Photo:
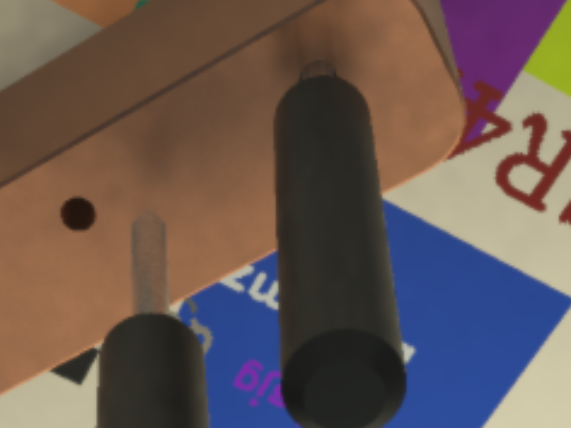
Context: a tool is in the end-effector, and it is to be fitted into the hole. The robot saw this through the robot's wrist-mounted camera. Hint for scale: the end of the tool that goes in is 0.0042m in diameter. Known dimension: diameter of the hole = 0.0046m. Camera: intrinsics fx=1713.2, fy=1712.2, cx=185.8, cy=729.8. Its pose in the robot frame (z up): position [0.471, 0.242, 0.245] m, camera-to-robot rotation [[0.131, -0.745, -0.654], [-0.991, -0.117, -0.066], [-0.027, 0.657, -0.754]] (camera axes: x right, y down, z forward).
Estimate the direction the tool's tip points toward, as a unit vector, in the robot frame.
[-0.04, 0.05, -1.00]

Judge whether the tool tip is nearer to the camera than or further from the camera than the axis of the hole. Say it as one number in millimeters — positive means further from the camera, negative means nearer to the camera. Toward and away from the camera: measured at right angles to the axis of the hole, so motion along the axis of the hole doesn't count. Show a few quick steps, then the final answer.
Tip at [148, 209], hole at [78, 214]
Gap along the axis ≈ 6.9 mm
Pushed straight in, it lands at [150, 186]
Its miss has a component of 39.2 px nearer to the camera
Scale that way ≈ 7.46 px/mm
Offset = 39.2 / 7.46 = 5.3 mm
Answer: -5.3

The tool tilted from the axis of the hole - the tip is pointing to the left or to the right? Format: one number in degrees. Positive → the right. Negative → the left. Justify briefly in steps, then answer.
Tip at [148, 209]
50 mm back along its center line: [152, 404]
If it were straight, that would be at [126, 419]
The difference has a component of 23.0 px to the right
At about 9.87 px/mm, that's 23.0 / 9.87 = 2.3 mm
Its rear end leans asin(2.3 / 50) = 3° that way, so its tip points to the left
Answer: -3

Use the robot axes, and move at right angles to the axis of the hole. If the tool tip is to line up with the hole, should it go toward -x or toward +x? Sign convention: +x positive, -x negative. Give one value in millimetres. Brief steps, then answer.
Move to the right ≈ -8.6 mm, along [-0.03, -1.00, 0.00]
Move further from the camera ≈ 5.3 mm, along [-1.00, 0.03, 0.00]
x: -8.6 × -0.03 + 5.3 × -1.0 = -5.0 mm
Answer: -5.0

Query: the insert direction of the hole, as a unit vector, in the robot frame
[0.00, 0.00, -1.00]

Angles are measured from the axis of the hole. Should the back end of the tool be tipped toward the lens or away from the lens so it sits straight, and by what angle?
Away from the lens, 3°

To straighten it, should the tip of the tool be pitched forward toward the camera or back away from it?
The tip should be pitched forward toward the camera.

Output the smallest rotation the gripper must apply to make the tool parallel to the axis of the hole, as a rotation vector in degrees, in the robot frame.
[-3, -2, 0]

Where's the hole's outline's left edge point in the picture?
[60, 211]

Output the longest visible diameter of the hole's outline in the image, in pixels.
36 px

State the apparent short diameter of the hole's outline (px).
34 px

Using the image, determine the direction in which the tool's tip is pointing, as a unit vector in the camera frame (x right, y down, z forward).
[-0.03, -0.63, 0.78]

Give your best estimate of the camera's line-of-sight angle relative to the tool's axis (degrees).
22 degrees

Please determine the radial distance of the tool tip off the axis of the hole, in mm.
10.1 mm
